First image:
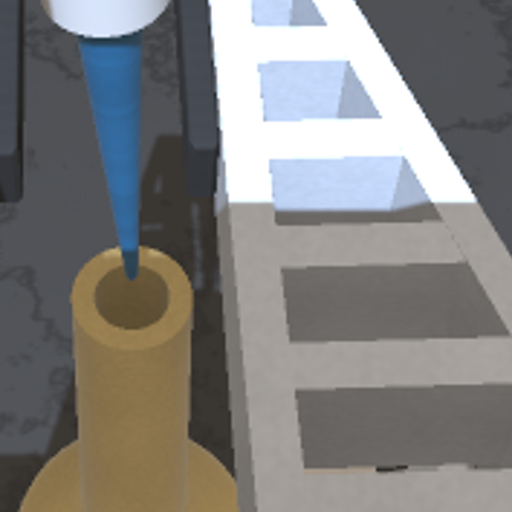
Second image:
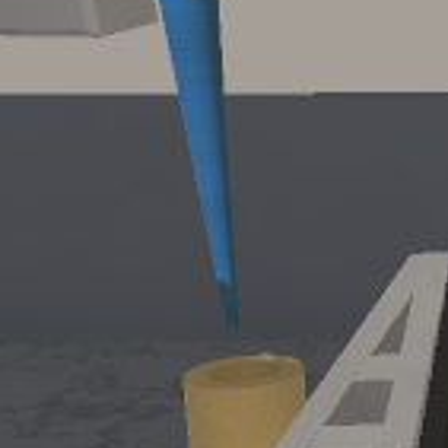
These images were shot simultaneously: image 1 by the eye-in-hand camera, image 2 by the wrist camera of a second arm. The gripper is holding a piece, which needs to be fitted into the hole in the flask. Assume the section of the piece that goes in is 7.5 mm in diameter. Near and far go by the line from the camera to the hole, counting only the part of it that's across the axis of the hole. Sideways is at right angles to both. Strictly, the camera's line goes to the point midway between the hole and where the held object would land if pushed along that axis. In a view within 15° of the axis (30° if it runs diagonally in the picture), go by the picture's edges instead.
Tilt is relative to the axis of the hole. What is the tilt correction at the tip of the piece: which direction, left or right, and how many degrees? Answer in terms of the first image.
Left, 3°
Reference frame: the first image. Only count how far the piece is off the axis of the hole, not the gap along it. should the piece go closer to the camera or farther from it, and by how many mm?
farther from the camera, 1.3 mm
